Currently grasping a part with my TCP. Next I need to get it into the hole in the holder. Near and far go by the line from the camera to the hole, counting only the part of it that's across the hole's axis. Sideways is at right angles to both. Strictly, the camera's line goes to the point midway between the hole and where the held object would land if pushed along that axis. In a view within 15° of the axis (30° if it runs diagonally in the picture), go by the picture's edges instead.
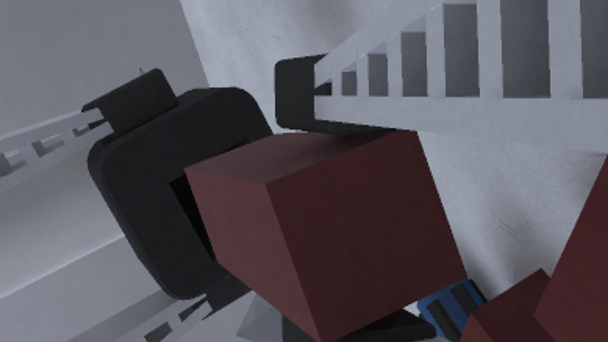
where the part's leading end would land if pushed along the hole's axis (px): (223, 186)
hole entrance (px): (229, 198)
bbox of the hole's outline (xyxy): [168, 137, 288, 261]
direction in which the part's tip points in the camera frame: [-0.30, 0.07, 0.95]
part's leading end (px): (247, 196)
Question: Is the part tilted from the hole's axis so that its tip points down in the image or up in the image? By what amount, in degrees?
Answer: 1° down
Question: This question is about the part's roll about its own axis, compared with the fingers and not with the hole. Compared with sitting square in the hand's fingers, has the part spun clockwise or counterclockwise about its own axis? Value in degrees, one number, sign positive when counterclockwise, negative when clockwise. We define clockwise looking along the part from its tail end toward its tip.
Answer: 17
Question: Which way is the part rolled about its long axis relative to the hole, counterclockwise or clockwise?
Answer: clockwise
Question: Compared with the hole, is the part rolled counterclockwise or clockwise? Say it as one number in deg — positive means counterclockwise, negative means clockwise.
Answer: -10
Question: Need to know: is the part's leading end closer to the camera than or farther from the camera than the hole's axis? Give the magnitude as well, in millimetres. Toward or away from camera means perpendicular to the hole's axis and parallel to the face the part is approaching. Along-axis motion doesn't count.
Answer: 3 mm closer
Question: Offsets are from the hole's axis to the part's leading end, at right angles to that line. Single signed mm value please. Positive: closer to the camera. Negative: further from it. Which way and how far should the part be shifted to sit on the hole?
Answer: -3
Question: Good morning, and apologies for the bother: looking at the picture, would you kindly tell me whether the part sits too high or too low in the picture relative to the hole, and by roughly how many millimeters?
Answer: Too high, by 2 mm
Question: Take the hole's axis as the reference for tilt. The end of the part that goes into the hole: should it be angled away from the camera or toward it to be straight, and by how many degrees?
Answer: Toward the camera, 5°
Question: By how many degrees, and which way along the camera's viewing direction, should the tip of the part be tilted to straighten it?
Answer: 5° toward the camera
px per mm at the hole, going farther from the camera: 4.3
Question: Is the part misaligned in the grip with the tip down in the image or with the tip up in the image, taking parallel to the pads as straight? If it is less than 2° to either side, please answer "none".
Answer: down
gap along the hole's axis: 20 mm
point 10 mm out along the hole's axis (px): (241, 204)
